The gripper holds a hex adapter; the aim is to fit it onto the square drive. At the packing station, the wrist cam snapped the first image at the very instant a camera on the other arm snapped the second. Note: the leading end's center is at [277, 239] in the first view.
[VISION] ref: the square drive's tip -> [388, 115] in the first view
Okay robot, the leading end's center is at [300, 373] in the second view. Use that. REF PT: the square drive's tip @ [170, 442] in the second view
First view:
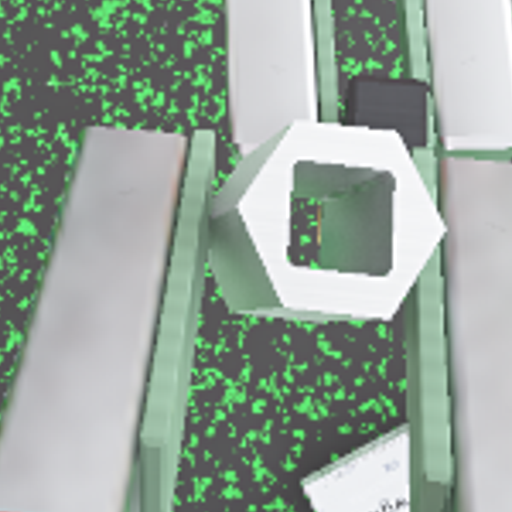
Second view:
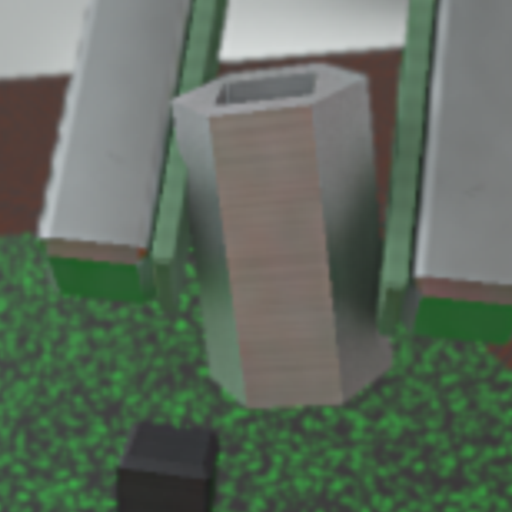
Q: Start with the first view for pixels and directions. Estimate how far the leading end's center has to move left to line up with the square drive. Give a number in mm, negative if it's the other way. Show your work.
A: Leading end at [277, 239], square drive at [388, 115]
Gap along the axis ≈ 2.1 mm
Pushed straight on, it lands at [278, 240]
Its miss has a component of 116.6 px left
Scale that way ≈ 8.61 px/mm
Offset = 116.6 / 8.61 = 13.5 mm
So: -13.5
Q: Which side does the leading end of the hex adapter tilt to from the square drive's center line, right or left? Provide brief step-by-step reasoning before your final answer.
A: Leading end at [277, 239]
30 mm back along its center line: [336, 219]
If it were straight, that would be at [273, 212]
The difference has a component of 63.1 px right
At about 10.59 px/mm, that's 63.1 / 10.59 = 6.0 mm
Its rear end leans asin(6.0 / 30) = 12° that way, so its leading end points left
So: left
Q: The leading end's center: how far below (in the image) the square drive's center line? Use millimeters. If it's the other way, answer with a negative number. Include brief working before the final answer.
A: Leading end at [277, 239], square drive at [388, 115]
Gap along the axis ≈ 2.1 mm
Pushed straight on, it lands at [278, 240]
Its miss has a component of 124.0 px down in the image
Scale that way ≈ 8.66 px/mm
Offset = 124.0 / 8.66 = 14.3 mm
So: 14.3
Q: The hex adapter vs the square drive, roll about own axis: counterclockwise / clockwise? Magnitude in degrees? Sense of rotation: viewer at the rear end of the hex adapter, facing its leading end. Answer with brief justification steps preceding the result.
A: Across its leading end, its midline runs from [272, 317] to [282, 164]
Matched to the square drive, that would run from [272, 317] to [282, 164]
So it's rolled about 0°
So: 0°
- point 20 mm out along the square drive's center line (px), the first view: [399, 83]
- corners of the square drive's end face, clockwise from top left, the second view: [138, 420], [213, 430], [203, 466], [125, 455]
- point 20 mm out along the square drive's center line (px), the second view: [182, 260]
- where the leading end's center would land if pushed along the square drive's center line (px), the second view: [298, 390]
